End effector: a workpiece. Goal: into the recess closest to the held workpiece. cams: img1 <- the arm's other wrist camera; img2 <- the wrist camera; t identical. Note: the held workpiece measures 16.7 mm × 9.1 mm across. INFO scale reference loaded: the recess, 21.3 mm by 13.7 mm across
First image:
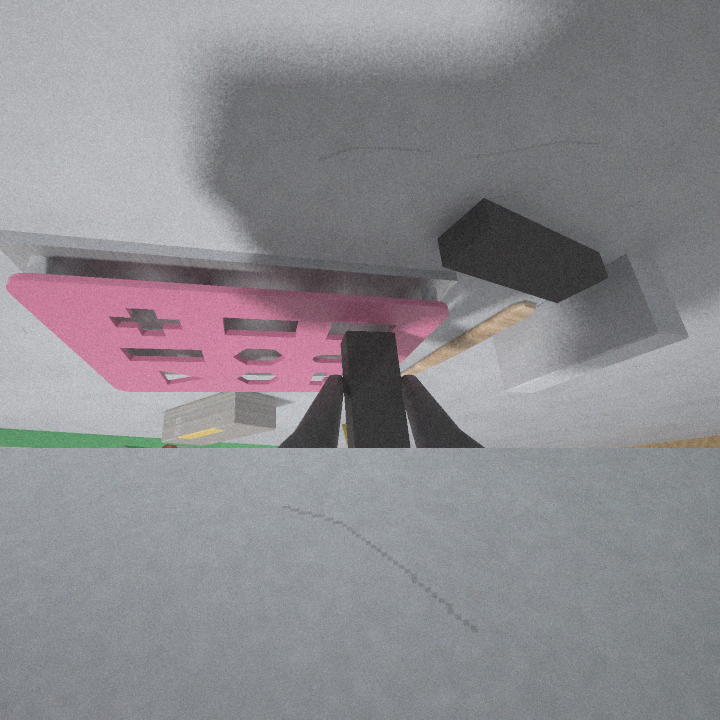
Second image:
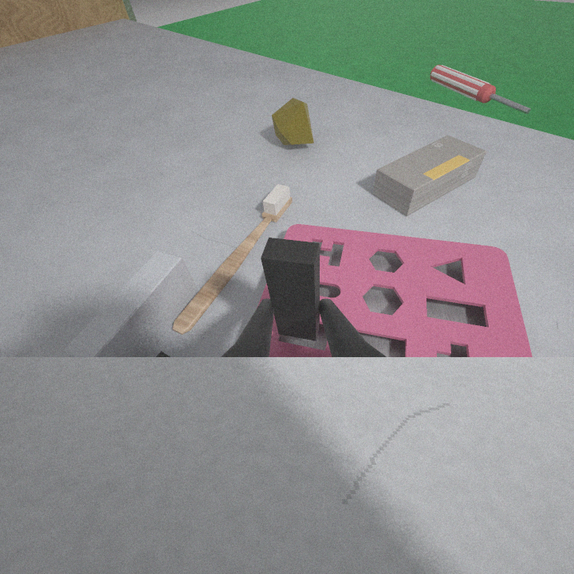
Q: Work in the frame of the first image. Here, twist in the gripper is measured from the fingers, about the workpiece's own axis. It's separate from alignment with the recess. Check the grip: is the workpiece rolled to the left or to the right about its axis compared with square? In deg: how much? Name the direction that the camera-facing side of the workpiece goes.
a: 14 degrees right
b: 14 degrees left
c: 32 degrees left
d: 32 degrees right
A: a
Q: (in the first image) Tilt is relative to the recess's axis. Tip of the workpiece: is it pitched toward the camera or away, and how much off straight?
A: Away, 2°
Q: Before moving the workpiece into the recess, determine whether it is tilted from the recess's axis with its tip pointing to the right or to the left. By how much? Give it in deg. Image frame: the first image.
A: Left, 1 degree
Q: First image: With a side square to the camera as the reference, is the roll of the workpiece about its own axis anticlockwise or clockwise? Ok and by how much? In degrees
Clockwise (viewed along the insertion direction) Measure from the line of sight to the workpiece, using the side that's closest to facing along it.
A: Clockwise, 17 degrees
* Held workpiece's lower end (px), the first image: (367, 336)
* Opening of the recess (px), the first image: (360, 332)
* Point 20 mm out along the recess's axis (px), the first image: (365, 389)
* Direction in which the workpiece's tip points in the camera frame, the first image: [-0.09, -0.91, 0.40]
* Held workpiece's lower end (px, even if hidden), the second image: (299, 329)
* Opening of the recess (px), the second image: (304, 332)
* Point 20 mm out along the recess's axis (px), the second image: (302, 307)
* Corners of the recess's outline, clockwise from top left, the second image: (285, 315), (330, 323), (325, 350), (277, 340)
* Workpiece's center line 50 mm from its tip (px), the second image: (290, 254)
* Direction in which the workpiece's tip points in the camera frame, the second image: [0.09, 0.60, 0.79]
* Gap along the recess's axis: 1 mm
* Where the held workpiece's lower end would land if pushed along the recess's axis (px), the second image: (299, 330)
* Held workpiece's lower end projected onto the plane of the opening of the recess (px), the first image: (366, 332)
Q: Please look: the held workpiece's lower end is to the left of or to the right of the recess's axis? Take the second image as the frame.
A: Left
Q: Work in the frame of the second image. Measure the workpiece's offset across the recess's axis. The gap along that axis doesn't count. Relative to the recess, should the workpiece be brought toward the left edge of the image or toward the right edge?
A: It should be brought toward the right edge.
